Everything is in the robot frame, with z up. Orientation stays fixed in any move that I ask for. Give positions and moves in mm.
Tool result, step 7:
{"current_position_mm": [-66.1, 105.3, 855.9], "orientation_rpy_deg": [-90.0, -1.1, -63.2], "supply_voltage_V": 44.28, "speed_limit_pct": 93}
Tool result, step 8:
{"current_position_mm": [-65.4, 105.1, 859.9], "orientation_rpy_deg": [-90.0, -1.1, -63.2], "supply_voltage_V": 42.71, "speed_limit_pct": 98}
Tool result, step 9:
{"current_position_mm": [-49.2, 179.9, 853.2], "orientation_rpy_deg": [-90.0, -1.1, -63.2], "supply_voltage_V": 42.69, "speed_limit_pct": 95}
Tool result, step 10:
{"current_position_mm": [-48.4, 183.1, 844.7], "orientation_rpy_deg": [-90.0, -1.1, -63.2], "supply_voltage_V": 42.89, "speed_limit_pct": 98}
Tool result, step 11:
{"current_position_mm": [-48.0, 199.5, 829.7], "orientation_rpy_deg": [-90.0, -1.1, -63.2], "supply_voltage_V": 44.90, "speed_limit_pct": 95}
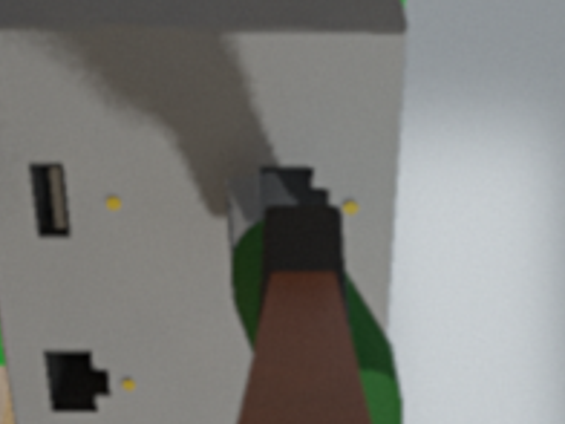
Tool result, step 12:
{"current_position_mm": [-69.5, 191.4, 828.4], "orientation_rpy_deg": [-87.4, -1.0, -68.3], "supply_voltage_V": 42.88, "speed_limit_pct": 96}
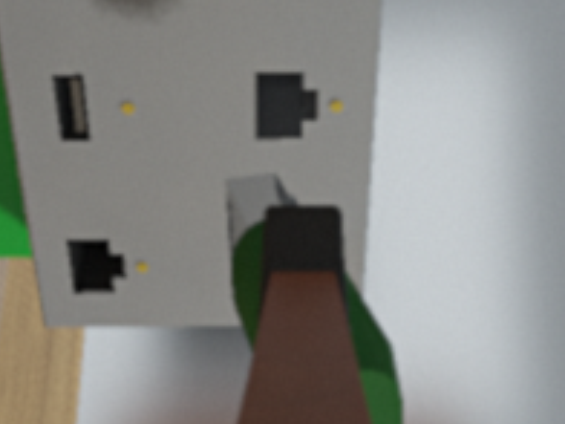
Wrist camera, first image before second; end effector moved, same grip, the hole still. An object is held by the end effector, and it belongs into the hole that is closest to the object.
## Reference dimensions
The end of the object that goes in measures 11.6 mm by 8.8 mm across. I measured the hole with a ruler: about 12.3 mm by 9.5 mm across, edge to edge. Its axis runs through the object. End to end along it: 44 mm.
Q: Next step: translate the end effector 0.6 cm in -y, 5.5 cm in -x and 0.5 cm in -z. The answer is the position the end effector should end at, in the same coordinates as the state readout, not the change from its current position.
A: [-124.5, 185.4, 823.4]
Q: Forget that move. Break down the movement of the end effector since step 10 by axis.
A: [-21.1, 8.3, -16.3]
